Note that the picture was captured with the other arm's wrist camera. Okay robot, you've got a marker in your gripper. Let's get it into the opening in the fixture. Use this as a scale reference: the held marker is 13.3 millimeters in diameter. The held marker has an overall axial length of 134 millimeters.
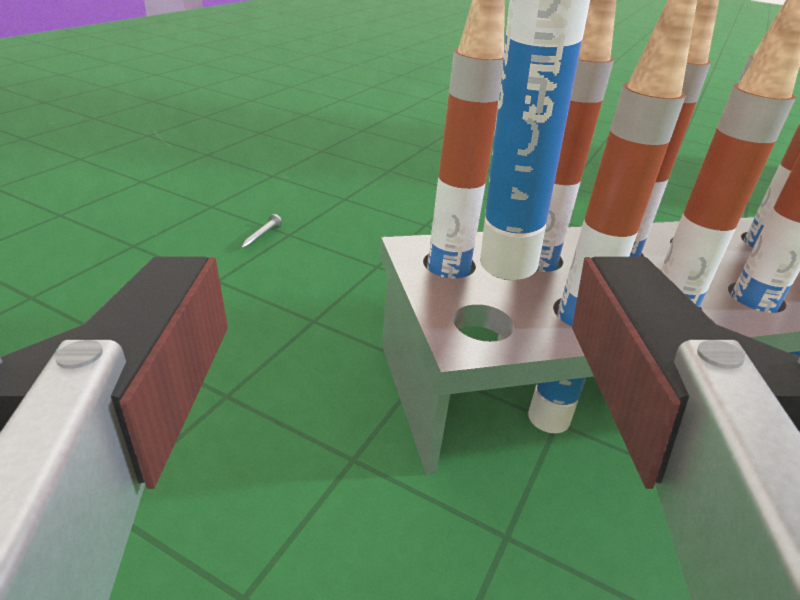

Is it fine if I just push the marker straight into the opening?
Not yet. Swing the marker's top 3° to the right and 6° further from the camera, pivoting on its leading end. Move the marker 0.0031 m to the left and 0.0086 m further from the camera. Then push it straight in.
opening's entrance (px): (483, 322)
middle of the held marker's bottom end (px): (508, 265)
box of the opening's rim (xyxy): [453, 304, 514, 341]
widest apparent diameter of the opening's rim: 62 px
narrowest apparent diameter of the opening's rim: 36 px
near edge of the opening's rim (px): (479, 340)
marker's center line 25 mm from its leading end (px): (523, 167)
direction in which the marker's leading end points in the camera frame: [0.00, 0.76, 0.65]
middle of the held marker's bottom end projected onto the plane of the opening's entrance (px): (491, 344)
